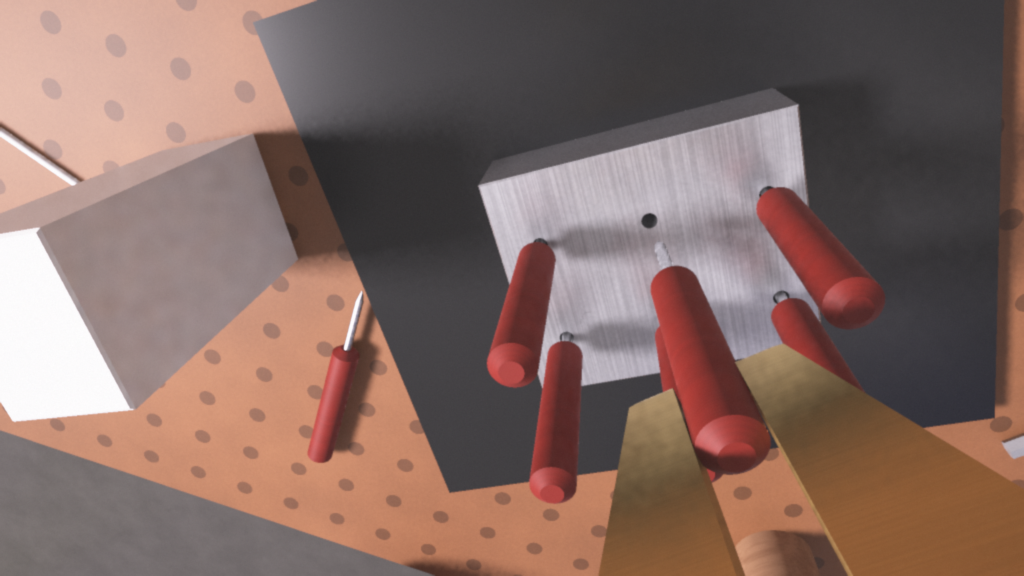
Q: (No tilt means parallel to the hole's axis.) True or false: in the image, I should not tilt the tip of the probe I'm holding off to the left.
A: True
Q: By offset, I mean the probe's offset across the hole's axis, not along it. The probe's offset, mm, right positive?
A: 1 mm
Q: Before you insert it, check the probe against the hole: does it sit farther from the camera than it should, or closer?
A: Farther
